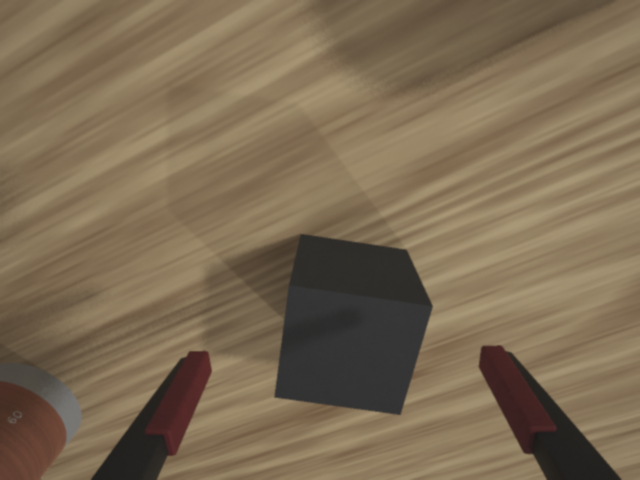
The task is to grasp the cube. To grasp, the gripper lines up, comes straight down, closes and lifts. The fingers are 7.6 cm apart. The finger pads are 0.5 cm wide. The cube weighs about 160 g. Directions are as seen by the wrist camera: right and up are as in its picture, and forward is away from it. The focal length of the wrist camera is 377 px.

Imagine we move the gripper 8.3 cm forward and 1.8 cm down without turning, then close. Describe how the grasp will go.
It's held firmly, and lifts cleanly.

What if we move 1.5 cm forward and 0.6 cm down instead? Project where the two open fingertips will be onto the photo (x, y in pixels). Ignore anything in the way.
(225, 364) and (460, 360)

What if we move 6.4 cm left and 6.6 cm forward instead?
(115, 315) and (277, 311)

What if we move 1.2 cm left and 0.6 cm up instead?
(168, 341) and (435, 336)

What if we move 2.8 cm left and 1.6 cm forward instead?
(140, 345) and (372, 341)

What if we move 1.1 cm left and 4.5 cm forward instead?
(215, 325) and (402, 321)

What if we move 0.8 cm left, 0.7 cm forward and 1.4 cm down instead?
(190, 400) and (441, 397)

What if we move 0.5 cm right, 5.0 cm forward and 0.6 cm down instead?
(256, 338) and (439, 334)

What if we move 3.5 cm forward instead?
(237, 331) and (439, 327)
